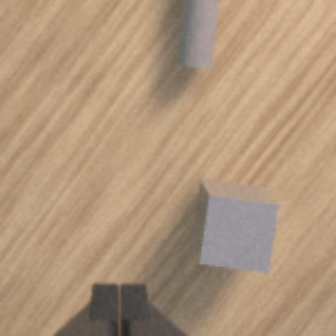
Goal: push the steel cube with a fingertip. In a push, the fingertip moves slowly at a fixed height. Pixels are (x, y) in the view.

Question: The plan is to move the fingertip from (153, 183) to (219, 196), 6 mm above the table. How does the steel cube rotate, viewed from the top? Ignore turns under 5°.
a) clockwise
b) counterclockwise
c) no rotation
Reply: a
